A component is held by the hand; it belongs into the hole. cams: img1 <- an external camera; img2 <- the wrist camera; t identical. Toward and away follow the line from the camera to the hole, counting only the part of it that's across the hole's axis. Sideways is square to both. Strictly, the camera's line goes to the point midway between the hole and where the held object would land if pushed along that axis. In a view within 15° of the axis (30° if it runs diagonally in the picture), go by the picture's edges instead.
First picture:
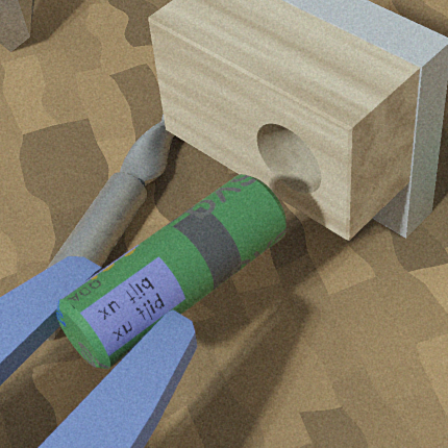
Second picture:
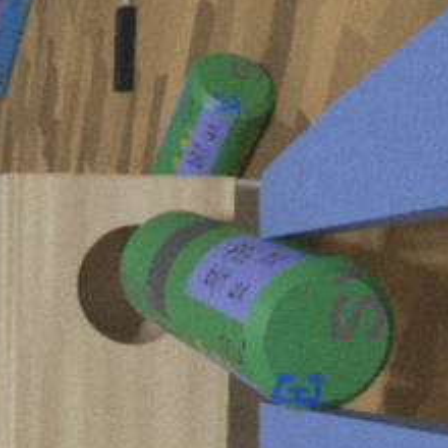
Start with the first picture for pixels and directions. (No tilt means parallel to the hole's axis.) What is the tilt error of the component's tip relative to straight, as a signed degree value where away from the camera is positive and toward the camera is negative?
-3.3°
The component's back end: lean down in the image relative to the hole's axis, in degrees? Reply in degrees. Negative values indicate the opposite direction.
-5.0
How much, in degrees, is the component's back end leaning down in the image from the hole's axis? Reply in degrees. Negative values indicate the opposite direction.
-5.0
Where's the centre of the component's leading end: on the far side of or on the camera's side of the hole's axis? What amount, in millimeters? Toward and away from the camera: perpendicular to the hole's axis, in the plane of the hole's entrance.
0.2 mm to the camera's side
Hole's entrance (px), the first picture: [288, 158]
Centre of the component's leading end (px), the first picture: [264, 203]
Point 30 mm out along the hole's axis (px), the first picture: [184, 249]
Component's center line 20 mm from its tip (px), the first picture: [185, 260]
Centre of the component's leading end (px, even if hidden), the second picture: [173, 266]
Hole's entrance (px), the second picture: [135, 285]
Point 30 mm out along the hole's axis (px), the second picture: [211, 300]
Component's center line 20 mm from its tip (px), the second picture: [229, 293]
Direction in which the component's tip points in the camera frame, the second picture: [-0.15, -0.19, 0.97]
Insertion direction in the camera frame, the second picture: [-0.15, -0.09, 0.98]
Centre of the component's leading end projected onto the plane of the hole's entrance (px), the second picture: [148, 263]
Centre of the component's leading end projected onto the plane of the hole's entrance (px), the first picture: [300, 171]
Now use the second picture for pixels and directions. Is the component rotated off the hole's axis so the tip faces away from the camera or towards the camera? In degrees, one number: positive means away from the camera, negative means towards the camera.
-1.0
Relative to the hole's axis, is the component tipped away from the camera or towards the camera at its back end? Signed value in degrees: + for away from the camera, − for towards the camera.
1.0
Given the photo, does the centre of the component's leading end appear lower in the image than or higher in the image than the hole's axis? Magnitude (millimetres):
3.2 mm higher
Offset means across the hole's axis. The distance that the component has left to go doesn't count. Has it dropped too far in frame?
No
